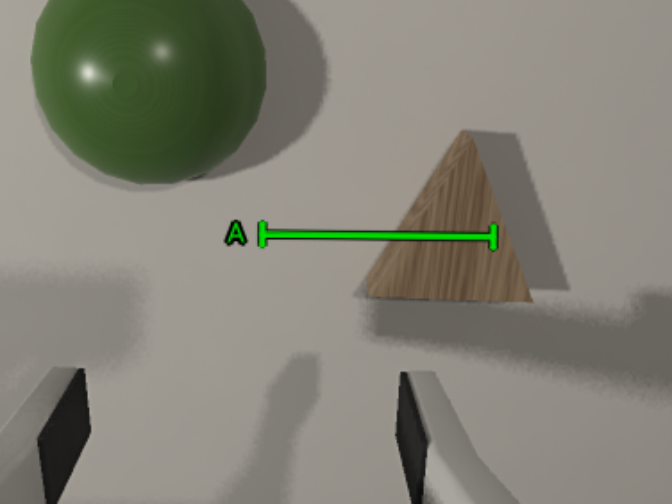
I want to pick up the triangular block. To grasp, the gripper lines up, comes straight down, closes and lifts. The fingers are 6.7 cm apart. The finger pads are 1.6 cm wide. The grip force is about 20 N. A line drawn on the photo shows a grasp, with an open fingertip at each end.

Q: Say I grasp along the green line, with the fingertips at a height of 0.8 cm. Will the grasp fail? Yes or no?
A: Yes
